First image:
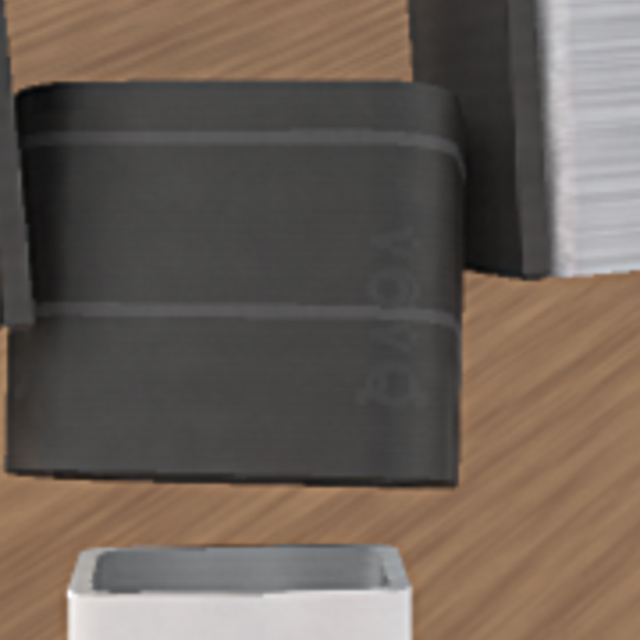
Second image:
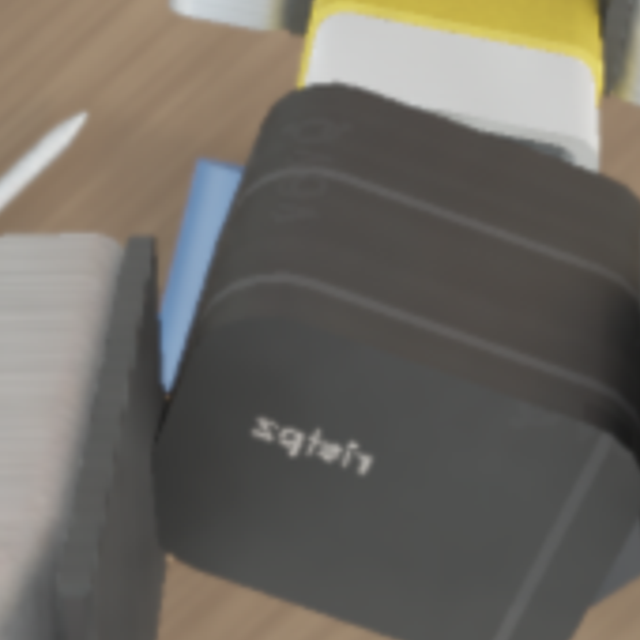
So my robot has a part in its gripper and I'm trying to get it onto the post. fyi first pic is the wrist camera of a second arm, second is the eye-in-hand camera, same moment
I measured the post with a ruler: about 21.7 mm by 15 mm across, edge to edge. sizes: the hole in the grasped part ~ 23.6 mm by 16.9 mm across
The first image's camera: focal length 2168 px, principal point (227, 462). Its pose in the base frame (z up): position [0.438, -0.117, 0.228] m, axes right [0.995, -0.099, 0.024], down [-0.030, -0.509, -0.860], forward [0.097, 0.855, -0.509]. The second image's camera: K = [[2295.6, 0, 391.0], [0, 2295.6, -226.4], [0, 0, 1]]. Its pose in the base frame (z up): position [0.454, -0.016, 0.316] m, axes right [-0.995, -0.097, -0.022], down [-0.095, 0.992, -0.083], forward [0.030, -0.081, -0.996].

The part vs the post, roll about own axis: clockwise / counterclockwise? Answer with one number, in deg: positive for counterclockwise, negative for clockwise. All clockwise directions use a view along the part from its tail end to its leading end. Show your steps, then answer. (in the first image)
Across its leading end, its midline runs from (28, 477) to (454, 487)
Matched to the post, that would run from (22, 476) to (453, 487)
So it's rolled about 9° clockwise
Answer: -9
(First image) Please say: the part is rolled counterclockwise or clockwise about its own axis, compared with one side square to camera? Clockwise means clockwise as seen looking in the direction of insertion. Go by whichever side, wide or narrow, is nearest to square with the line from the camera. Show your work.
Across its leading end, its midline runs from (28, 477) to (454, 487)
Square to the camera, that would run from (22, 476) to (453, 487)
So it's rolled about 9° clockwise
Answer: clockwise
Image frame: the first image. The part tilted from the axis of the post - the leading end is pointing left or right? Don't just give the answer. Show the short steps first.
Leading end at (237, 482)
20 mm back along its center line: (245, 176)
If it were straight, that would be at (233, 173)
The difference has a component of 12.0 px right
At about 15.48 px/mm, that's 12.0 / 15.48 = 0.8 mm
Its tail end leans asin(0.8 / 20) = 2° that way, so its leading end points left
Answer: left
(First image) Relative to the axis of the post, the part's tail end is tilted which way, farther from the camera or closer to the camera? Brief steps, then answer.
If it were straight, the part would be seen about 80° from end-on
It's seen about 91° from end-on
Its tail end leans 91 - 80 = 11° farther from the camera, so its leading end points closer to the camera
Answer: farther
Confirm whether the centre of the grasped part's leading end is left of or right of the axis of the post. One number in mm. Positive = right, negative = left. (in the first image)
0.0
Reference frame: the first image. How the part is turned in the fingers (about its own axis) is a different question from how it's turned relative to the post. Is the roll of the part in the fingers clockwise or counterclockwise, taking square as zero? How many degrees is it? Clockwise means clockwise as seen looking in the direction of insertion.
20 degrees clockwise
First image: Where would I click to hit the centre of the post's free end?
(238, 568)
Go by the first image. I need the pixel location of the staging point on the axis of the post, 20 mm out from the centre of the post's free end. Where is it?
(235, 264)
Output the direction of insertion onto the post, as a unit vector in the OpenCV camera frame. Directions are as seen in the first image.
[0.01, 0.99, 0.17]
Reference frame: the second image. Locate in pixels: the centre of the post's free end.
(434, 207)
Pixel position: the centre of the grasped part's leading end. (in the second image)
(431, 245)
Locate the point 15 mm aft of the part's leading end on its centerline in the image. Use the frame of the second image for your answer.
(405, 394)
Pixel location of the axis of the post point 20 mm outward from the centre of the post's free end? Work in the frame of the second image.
(423, 352)
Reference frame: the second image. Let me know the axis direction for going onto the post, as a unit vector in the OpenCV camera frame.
[0.06, -0.28, 0.96]
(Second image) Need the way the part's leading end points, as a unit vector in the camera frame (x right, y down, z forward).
[0.13, -0.45, 0.88]
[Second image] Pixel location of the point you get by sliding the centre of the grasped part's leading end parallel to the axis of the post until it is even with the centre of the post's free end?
(435, 207)
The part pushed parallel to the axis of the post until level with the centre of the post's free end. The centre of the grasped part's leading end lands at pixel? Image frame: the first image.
(238, 568)
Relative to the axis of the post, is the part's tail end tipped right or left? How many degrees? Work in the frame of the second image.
4 degrees left
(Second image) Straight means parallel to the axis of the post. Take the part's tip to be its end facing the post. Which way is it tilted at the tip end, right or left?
right
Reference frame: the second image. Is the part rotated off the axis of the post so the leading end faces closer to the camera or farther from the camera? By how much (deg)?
11 degrees closer
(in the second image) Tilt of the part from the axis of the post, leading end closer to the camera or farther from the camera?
closer
